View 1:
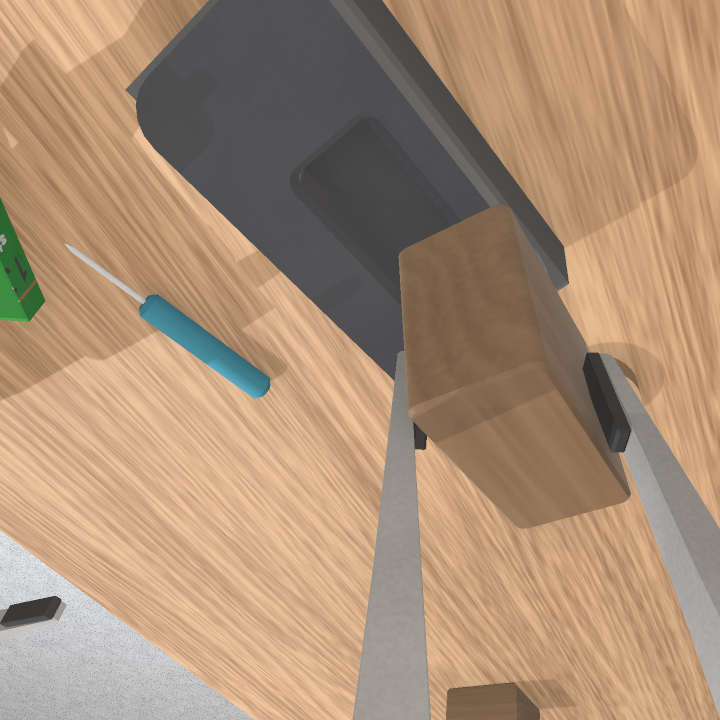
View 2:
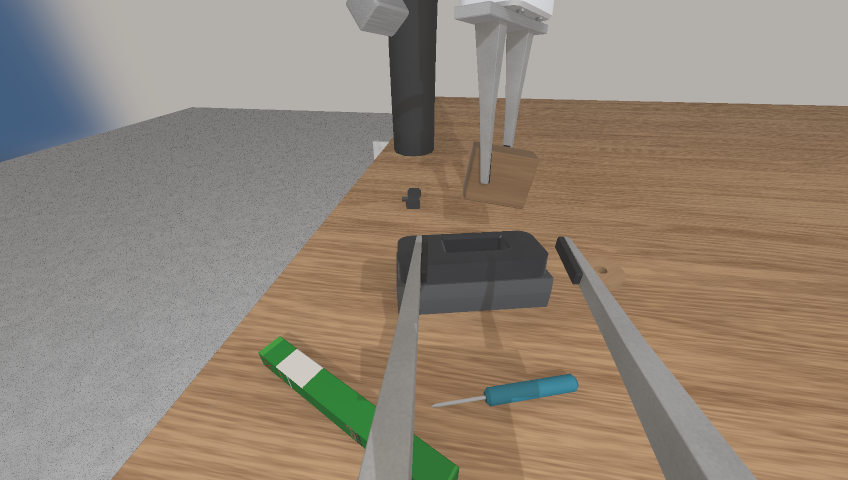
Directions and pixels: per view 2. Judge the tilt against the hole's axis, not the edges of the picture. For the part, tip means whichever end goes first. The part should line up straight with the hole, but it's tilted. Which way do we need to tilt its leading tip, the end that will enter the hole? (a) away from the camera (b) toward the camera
b
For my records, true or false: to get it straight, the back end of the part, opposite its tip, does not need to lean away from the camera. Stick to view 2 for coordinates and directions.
False
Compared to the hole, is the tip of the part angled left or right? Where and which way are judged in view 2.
Left.
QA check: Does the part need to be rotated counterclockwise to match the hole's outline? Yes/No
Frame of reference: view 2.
Yes
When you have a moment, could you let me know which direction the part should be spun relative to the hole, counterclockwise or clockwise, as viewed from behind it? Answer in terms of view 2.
Counterclockwise
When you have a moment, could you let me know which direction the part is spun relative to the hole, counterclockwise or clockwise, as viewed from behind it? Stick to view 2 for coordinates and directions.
Clockwise
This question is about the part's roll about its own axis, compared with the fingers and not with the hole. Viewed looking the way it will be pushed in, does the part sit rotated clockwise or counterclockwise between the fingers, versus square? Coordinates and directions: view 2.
counterclockwise
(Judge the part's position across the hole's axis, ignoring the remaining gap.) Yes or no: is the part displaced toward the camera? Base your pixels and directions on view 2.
No
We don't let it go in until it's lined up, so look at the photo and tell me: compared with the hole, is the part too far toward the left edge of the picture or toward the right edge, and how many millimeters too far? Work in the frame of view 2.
Toward the right edge, 11.8 mm
